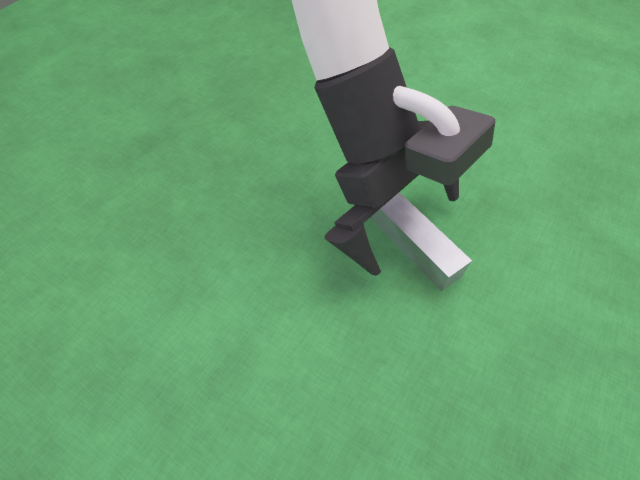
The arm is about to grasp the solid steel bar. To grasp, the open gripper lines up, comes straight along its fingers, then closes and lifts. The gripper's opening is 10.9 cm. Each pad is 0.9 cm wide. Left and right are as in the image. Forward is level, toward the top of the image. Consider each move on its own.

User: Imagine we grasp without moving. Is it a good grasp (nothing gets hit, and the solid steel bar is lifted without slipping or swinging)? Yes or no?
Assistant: Yes

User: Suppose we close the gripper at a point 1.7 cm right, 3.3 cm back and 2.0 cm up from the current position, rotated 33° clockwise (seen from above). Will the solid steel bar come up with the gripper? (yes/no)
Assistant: no

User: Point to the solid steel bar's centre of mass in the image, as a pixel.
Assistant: [410, 230]

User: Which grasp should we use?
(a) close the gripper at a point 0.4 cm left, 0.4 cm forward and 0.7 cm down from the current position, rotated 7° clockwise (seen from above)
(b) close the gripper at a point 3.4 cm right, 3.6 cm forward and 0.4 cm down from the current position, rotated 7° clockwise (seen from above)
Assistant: (a)

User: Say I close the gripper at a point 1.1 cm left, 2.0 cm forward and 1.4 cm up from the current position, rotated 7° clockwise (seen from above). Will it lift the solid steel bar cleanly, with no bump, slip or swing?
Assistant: No.

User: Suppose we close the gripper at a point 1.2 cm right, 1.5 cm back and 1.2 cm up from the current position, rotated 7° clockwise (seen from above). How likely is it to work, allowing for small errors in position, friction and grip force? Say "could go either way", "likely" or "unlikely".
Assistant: could go either way
